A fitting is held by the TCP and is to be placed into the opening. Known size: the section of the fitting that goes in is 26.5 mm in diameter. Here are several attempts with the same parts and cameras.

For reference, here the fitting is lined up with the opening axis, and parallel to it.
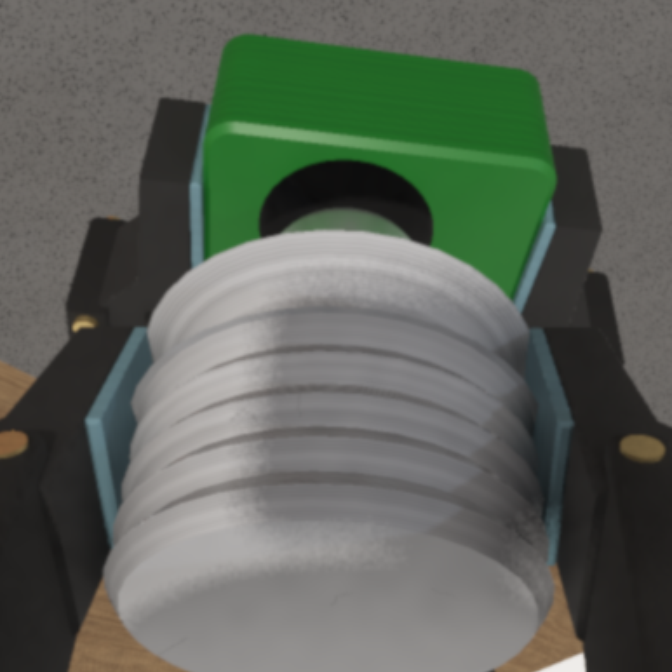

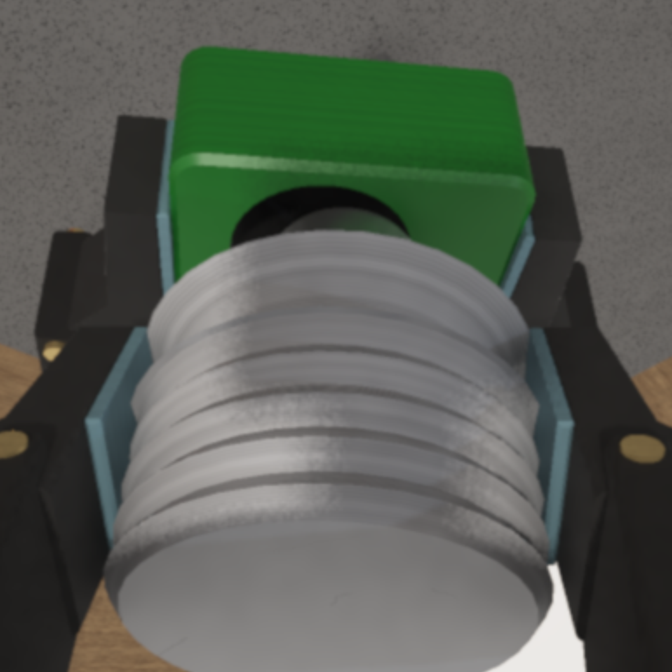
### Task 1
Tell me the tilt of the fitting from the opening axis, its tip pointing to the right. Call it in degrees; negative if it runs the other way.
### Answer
+3

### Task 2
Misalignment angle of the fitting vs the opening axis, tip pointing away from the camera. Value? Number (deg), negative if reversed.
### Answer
+5
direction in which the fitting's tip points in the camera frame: [0.02, -0.79, 0.62]
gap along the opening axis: 2.2 mm

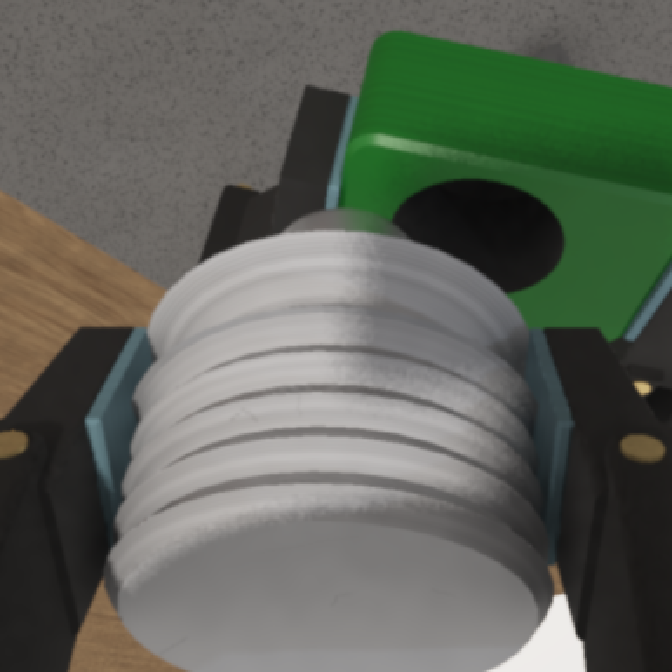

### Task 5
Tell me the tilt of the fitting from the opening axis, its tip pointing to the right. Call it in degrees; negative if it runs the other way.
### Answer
-8

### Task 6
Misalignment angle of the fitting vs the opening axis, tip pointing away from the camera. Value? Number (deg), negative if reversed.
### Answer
+8
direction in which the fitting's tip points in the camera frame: [0.02, -0.79, 0.62]
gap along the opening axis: 10.2 mm
